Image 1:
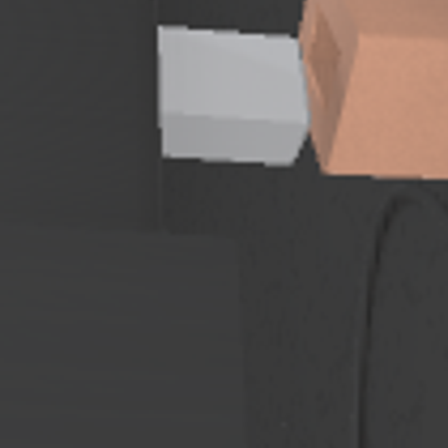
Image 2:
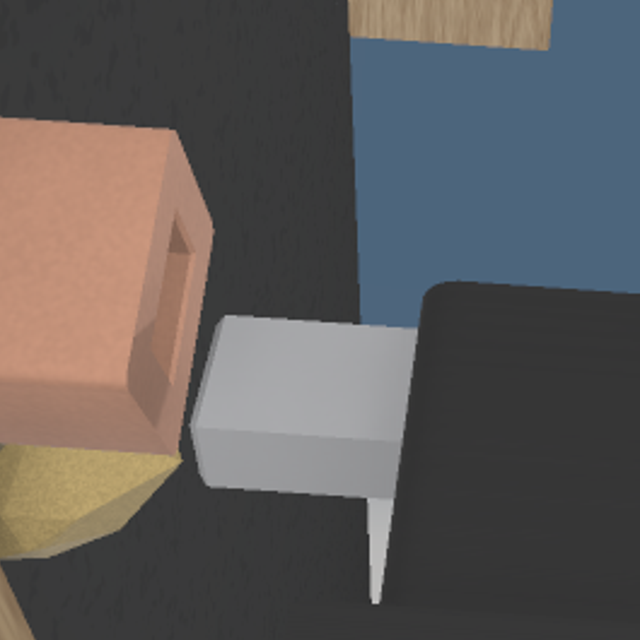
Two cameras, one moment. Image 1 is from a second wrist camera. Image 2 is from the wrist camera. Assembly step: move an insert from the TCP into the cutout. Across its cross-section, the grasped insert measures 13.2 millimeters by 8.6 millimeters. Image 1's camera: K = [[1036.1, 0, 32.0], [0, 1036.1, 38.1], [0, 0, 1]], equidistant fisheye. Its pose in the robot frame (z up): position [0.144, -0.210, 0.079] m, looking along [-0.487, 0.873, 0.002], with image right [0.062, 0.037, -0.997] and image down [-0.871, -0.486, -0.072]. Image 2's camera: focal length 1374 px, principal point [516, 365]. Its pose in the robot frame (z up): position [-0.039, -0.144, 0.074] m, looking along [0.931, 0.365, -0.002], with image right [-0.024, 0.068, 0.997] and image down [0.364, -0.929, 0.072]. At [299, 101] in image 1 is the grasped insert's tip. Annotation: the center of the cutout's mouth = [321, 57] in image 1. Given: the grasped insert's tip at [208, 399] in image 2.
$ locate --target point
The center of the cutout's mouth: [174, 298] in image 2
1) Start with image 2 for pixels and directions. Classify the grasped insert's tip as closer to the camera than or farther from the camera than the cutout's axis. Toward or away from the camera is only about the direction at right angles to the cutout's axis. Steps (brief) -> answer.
Image 2: tip at [208, 399], cutout at [174, 298]
Image 1: tip at [299, 101], cutout at [321, 57]
Let g be the gap along the axis, d the offset away from image 2's camera, and s the offset downward in image 2
s ≈ 9.1 mm
In image 2 it looks 3.5 mm out along the axis: 0.97 g + 0.25 d - 0.01 s = 3.5
In image 1 it looks 5.6 mm across the axis (down is positive): -0.99 d + 0.14 s = 5.6
Solving: g = 4.8 mm, d = -4.4 mm
=> closer

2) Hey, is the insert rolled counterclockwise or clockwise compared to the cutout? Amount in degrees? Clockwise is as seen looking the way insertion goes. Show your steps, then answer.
Across its tip, its midline runs from [194, 450] to [220, 351]
Matched to the cutout, that would run from [198, 460] to [217, 340]
So it's rolled about 20° clockwise
=> 20 degrees clockwise

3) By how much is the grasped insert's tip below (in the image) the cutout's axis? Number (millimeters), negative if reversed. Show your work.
Tip at [208, 399], cutout at [174, 298]
Gap along the axis ≈ 4.8 mm
Pushed straight in, it lands at [155, 395]
Its miss has a component of 98.5 px down in the image
Scale that way ≈ 10.82 px/mm
Offset = 98.5 / 10.82 = 9.1 mm
=> 9.1

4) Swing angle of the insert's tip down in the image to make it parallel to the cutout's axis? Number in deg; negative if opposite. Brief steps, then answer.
Tip at [208, 399]
10 mm back along its center line: [318, 407]
If it were straight, that would be at [318, 407]
The difference has a component of 0.1 px down in the image
At about 11.01 px/mm, that's 0.1 / 11.01 = 0.0 mm
Its tail end leans asin(0.0 / 10) = 0° that way
=> 0
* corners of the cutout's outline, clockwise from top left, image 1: [317, 4], [339, 53], [325, 113], [305, 60]
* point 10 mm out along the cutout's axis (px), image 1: [248, 52]
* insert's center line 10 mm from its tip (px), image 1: [220, 95]
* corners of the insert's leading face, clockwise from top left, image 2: [216, 325], [224, 376], [199, 474], [189, 425]
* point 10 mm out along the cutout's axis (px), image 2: [280, 305]
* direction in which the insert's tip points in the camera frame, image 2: [-1.00, -0.07, -0.01]
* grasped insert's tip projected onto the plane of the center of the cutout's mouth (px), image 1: [336, 103]
